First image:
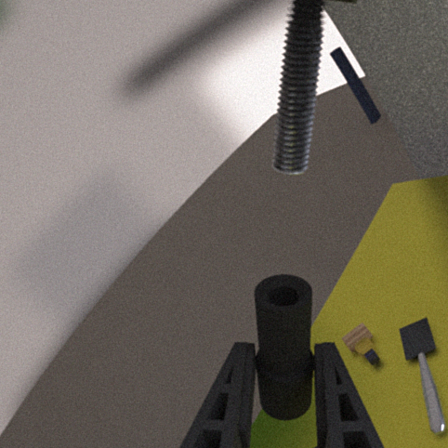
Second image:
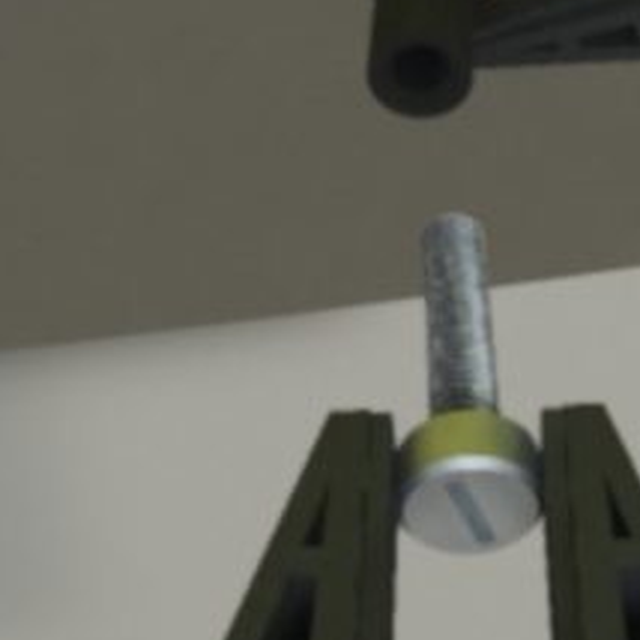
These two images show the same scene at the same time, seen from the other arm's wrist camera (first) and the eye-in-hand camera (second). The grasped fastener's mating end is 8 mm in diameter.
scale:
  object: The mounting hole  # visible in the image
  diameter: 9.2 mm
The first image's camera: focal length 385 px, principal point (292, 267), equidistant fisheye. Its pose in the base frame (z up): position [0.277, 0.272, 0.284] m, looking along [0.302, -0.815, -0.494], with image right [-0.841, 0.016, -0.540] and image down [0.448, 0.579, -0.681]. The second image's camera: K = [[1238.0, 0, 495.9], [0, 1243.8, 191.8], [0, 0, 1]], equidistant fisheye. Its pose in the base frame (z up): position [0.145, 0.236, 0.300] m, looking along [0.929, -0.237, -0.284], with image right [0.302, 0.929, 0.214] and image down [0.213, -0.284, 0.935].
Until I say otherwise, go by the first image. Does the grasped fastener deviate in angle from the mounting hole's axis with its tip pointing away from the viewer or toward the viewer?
away
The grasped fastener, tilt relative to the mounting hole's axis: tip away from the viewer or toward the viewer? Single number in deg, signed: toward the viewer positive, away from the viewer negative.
-5
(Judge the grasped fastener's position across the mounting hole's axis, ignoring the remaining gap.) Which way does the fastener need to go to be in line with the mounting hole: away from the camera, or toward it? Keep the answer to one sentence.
It needs to go away from the camera.
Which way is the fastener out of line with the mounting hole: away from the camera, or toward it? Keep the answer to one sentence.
It is out of line toward the camera.
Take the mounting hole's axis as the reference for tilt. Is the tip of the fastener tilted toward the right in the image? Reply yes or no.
no
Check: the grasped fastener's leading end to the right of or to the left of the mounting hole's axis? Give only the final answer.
right
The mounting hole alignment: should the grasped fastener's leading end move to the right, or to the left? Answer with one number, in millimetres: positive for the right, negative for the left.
-1.8
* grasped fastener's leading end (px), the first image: (289, 167)
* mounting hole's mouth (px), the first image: (283, 291)
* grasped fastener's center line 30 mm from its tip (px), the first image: (304, 31)
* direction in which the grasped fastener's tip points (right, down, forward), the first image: [-0.10, 0.76, 0.65]
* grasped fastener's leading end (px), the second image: (453, 236)
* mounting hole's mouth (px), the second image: (420, 76)
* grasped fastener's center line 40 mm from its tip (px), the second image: (467, 466)
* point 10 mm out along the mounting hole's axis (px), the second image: (417, 116)
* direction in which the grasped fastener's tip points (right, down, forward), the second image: [-0.06, -0.57, 0.82]
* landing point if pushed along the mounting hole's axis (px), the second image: (455, 53)
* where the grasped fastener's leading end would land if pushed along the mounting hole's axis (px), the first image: (290, 307)
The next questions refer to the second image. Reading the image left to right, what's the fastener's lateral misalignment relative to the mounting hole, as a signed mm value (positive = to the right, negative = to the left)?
+5.4 mm
